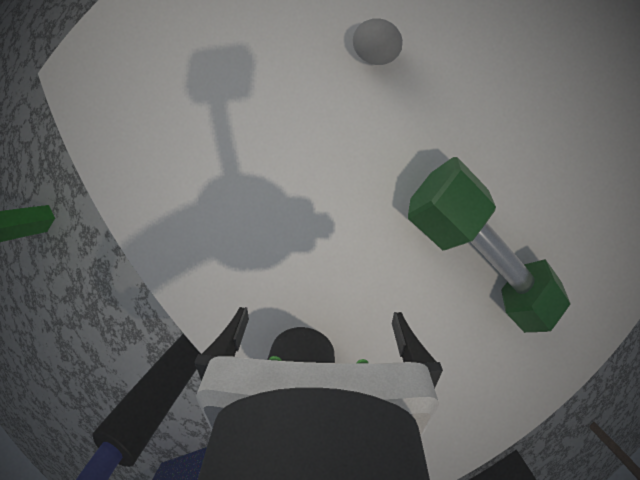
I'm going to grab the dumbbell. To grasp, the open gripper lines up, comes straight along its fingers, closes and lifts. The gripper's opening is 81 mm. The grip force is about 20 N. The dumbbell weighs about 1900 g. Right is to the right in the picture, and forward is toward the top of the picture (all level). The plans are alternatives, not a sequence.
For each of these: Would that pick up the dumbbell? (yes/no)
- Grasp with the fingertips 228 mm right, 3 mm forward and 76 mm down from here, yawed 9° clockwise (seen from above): no
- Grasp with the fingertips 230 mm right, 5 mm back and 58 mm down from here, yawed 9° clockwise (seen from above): no
